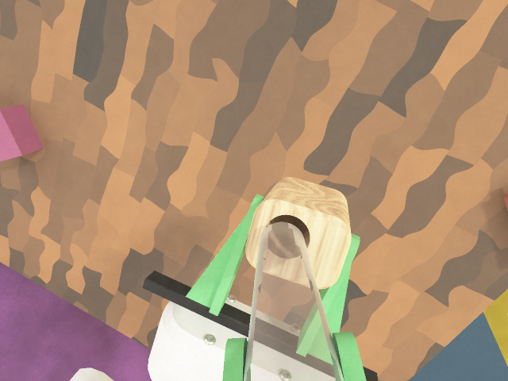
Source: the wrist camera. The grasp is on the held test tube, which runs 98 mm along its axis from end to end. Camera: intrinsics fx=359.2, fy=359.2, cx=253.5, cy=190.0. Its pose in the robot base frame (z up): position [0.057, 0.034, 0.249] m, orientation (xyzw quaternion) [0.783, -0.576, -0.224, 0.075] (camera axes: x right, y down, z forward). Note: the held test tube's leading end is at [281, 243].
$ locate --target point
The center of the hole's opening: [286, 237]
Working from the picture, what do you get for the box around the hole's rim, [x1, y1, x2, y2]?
[264, 214, 309, 258]
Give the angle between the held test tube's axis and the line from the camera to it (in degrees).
19°
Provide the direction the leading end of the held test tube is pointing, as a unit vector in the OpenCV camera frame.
[0.05, -0.18, 0.98]
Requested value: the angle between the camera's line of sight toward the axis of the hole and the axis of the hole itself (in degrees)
21°
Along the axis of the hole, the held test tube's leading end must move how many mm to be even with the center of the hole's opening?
3.8 mm
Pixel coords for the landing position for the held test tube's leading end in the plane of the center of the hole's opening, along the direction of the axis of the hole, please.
[283, 239]
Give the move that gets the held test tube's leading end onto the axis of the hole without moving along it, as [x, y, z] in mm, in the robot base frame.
[1.3, -0.9, -0.2]
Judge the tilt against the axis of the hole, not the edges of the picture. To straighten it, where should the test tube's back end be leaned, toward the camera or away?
It should be leaned away from the camera.
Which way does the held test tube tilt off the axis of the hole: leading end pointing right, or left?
left
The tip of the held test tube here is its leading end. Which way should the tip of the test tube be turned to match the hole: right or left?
Right
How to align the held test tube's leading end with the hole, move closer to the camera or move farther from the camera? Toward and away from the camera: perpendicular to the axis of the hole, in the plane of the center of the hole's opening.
closer
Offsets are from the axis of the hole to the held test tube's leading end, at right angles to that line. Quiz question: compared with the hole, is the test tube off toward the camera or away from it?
Away from it
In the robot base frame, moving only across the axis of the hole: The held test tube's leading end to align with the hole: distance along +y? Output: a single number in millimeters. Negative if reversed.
-0.9
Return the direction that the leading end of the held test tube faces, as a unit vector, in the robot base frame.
[-0.26, 0.15, -0.95]
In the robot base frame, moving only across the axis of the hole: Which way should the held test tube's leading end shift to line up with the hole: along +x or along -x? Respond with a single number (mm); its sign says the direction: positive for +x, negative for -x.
1.3
